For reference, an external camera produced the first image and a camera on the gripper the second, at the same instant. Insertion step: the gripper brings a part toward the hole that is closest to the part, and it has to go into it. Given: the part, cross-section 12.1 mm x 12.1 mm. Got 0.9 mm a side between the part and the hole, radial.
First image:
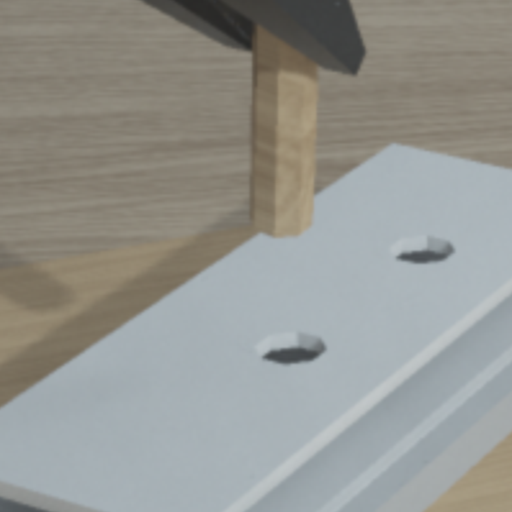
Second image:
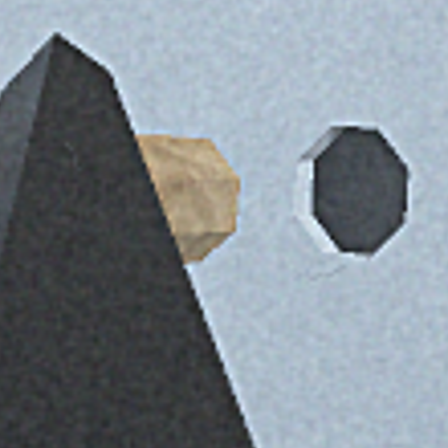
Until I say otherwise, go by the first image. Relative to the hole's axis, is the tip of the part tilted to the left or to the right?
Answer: left
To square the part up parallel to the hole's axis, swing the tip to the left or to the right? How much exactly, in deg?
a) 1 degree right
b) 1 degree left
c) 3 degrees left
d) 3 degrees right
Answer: d
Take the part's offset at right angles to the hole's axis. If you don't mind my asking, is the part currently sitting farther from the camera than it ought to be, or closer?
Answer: farther
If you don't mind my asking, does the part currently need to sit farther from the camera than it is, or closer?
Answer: closer
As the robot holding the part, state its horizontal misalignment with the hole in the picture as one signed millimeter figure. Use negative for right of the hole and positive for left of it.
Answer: +1.3 mm
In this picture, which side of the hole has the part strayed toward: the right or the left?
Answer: It has strayed toward the left.
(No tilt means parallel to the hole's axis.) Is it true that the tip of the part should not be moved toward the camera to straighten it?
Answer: No
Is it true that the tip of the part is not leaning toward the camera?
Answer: Yes
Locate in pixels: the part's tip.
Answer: (281,220)
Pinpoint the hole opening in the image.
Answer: (291,348)
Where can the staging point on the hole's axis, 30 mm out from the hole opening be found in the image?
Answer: (287,217)
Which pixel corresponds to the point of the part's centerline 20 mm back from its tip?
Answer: (283,138)
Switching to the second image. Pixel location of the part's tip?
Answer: (181,198)
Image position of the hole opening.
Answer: (350,191)
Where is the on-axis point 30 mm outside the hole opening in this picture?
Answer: (196,194)
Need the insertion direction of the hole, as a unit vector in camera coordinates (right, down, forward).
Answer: [0.54, -0.06, 0.84]
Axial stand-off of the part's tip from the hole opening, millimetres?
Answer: 27.9 mm
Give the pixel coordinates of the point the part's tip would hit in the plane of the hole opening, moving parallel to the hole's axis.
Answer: (325,195)
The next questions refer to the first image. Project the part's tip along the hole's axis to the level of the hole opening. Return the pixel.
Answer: (284,341)
